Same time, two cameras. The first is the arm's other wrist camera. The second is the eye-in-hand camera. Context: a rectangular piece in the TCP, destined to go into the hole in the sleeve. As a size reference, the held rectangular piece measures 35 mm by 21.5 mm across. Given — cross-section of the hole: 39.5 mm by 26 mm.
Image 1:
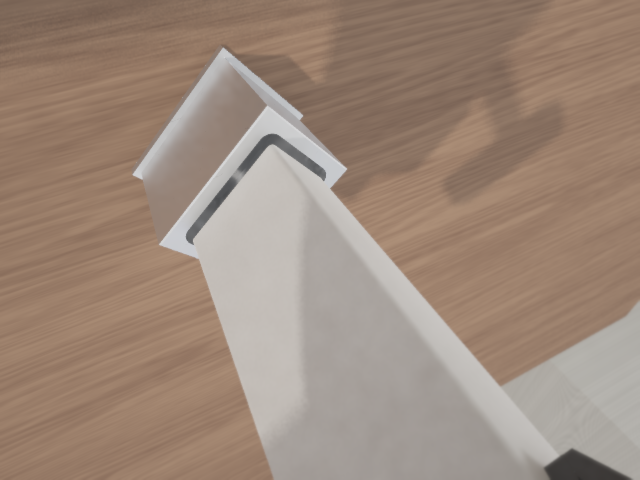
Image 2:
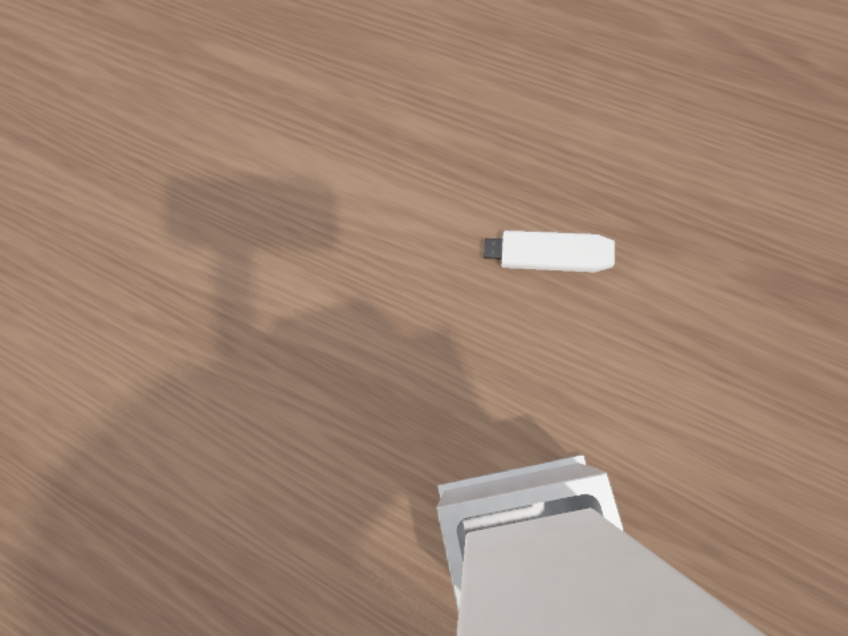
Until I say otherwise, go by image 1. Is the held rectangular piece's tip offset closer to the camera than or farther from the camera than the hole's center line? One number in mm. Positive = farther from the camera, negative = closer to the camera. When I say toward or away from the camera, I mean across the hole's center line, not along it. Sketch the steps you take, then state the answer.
Image 1: tip at (257, 207), hole at (258, 205)
Image 2: tip at (539, 562), hole at (537, 556)
Let g be the gap along the axis, d the offset away from image 1's camera, and s the offset to the right in image 1
s ≈ -0.5 mm
In image 1 it looks 0.4 mm out along the axis: 0.64 g + 0.77 d = 0.4
In image 2 it looks 1.4 mm out along the axis: 0.24 g - 0.77 d - 0.59 s = 1.4
Solving: g = 1.7 mm, d = -0.9 mm
=> -0.9
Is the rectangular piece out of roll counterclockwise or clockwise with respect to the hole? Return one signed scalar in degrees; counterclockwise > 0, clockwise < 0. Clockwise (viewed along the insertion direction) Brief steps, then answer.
Across its tip, its midline runs from (223, 248) to (294, 163)
Matched to the hole, that would run from (223, 248) to (294, 163)
So it's rolled about 0°
=> 0
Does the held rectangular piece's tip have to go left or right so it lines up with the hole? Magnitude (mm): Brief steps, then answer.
Tip at (257, 207), hole at (258, 205)
Gap along the axis ≈ 1.7 mm
Pushed straight in, it lands at (255, 204)
Its miss has a component of 1.6 px left
Scale that way ≈ 3.5 px/mm
Offset = 1.6 / 3.5 = 0.5 mm
=> right, 0.5 mm
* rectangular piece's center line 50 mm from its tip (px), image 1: (340, 351)
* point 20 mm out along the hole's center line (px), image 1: (284, 250)
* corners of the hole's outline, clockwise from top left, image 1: (269, 128), (330, 173), (249, 266), (180, 240)
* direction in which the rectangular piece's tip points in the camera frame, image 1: [-0.41, -0.60, 0.68]
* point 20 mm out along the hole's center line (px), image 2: (547, 578)
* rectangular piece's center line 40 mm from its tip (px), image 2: (564, 617)
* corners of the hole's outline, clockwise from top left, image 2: (453, 520), (596, 491), (626, 595), (476, 623)
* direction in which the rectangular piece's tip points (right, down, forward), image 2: [0.13, 0.22, 0.97]
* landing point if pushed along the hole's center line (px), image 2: (538, 560)
